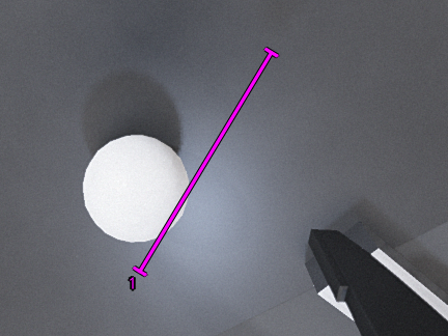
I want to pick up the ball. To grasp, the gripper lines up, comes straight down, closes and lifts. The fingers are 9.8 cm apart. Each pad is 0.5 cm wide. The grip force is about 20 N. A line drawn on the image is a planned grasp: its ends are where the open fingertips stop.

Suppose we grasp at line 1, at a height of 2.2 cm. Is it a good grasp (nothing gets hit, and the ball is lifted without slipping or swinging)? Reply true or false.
false
